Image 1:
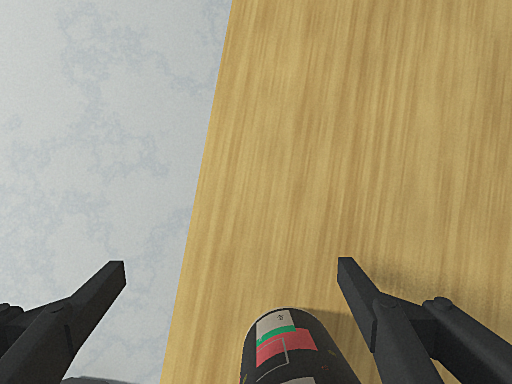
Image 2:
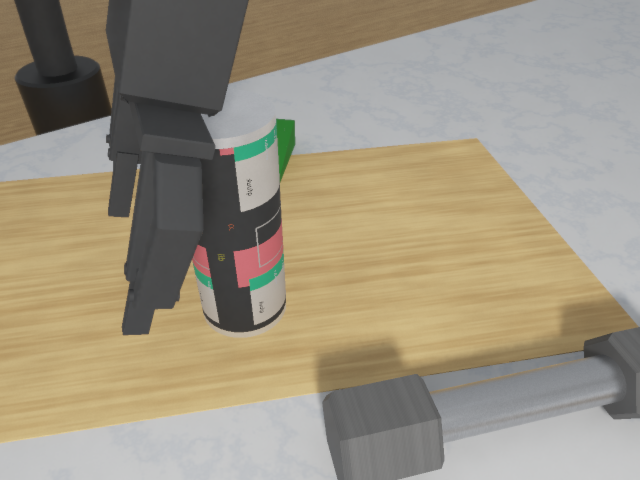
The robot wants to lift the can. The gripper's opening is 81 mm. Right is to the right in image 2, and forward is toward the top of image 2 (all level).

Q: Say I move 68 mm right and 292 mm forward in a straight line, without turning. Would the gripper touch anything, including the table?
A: Yes.
